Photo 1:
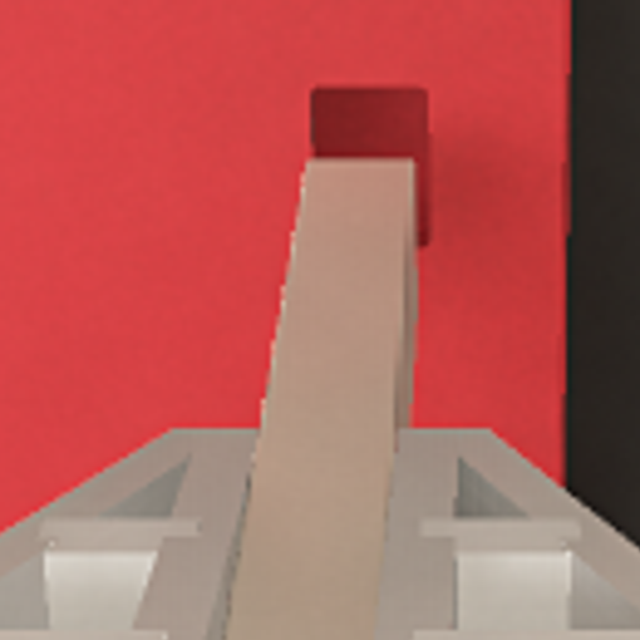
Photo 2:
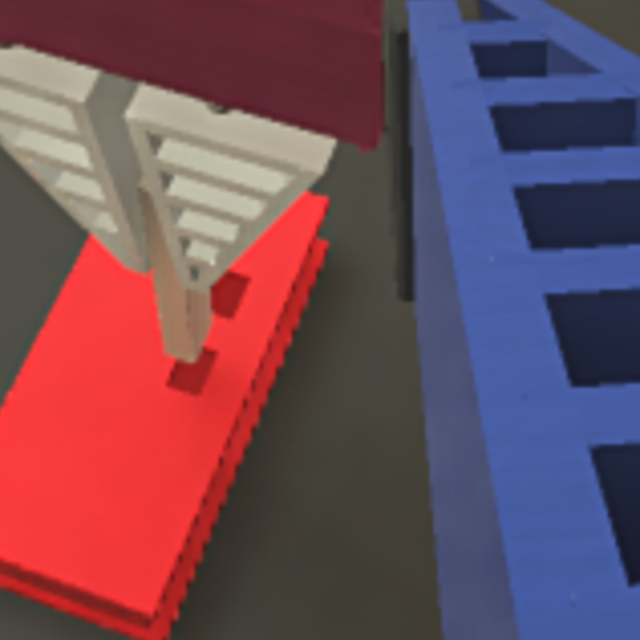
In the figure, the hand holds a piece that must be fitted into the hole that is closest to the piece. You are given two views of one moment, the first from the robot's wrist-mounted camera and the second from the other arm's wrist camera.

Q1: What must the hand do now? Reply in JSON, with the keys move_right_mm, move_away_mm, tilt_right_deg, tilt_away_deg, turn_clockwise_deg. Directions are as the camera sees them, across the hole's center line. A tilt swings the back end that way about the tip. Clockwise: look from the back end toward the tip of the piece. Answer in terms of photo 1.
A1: {"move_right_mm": 0.0, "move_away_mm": 0.4, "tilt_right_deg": 0, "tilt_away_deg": 0, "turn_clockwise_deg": 0}
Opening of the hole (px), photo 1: (371, 168)
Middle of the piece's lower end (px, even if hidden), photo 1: (363, 235)
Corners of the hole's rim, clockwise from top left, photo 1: (309, 85), (428, 85), (431, 249), (315, 249)
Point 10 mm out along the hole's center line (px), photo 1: (364, 230)
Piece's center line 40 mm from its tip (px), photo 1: (323, 584)
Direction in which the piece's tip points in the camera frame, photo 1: [0.00, -0.47, 0.88]
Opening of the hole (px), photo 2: (192, 368)
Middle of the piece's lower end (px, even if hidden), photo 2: (189, 339)
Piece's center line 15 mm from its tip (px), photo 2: (184, 301)
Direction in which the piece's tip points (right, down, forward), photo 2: [-0.02, 0.70, 0.71]
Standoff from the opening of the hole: 11.6 mm
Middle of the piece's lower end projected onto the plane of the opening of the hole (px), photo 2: (193, 367)
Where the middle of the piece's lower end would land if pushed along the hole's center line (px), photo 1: (371, 162)

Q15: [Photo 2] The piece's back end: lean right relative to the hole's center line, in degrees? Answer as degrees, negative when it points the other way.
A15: 0
